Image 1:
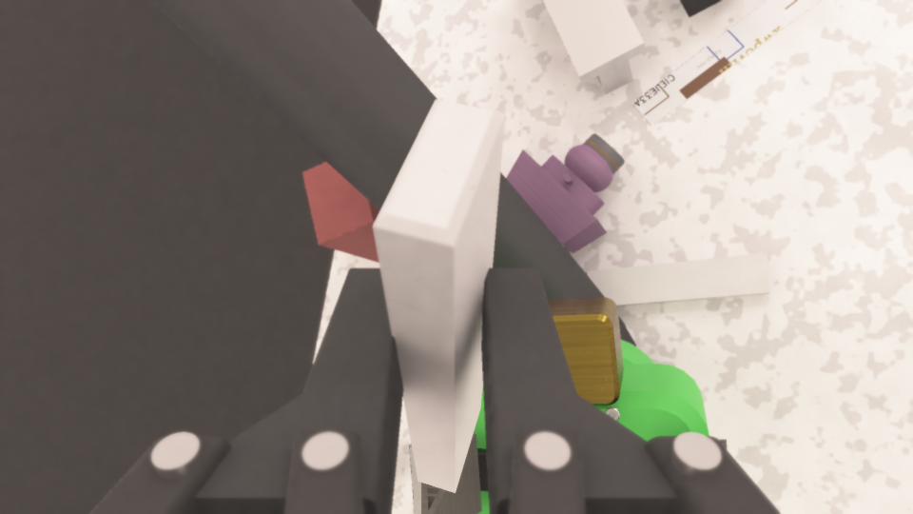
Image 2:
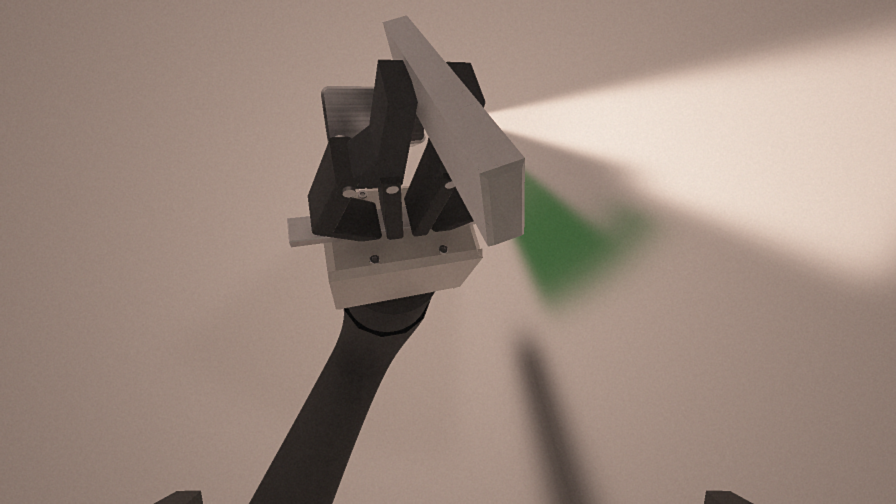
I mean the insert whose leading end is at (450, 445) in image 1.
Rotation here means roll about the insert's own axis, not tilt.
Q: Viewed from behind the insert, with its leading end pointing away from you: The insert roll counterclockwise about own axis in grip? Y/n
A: no
